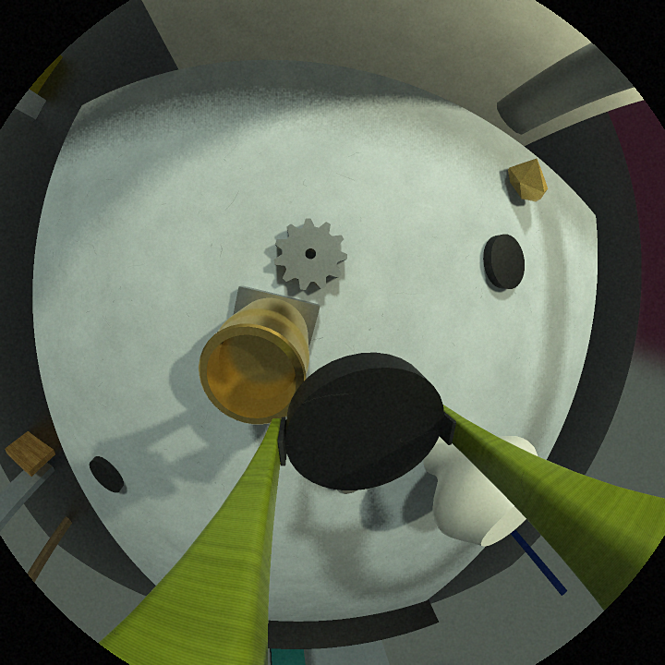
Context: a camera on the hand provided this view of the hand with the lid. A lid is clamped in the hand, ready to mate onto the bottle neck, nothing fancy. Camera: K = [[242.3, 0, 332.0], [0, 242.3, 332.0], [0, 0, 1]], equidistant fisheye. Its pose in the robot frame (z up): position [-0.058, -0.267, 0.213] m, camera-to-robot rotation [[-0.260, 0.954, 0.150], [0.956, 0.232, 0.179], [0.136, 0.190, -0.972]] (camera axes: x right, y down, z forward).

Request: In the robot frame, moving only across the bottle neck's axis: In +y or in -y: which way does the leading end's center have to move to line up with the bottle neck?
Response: -y
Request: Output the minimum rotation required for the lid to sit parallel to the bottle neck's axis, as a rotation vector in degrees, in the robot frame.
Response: [1, -2, 0]
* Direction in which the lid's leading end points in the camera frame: [-0.12, -0.29, 0.95]
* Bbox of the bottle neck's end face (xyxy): [199, 327, 303, 423]
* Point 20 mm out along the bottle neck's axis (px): (239, 404)
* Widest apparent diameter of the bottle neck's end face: 107 px
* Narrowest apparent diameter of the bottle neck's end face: 93 px
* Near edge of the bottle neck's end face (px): (247, 326)
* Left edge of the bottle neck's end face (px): (200, 376)
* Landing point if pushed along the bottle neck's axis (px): (349, 388)
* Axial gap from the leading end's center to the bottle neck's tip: 24 mm
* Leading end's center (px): (362, 420)
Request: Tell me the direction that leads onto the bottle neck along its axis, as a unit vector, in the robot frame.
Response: [-0.07, 0.00, -1.00]
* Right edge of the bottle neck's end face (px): (304, 381)
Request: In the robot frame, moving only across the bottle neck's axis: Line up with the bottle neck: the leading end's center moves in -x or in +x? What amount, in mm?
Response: 6 mm +x
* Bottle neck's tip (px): (249, 379)
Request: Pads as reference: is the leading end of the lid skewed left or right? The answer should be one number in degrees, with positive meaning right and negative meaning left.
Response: -1
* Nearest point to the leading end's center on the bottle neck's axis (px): (236, 411)
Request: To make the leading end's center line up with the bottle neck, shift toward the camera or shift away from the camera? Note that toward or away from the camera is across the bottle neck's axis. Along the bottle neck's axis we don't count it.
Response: Toward
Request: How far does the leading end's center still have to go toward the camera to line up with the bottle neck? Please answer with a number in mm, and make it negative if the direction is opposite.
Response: 3
